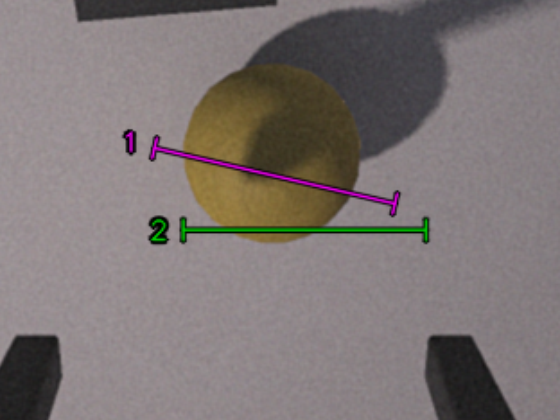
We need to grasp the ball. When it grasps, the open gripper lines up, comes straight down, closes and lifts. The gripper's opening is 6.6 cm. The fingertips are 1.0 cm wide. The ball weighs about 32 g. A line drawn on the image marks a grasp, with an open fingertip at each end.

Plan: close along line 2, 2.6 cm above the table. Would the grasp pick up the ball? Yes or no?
No
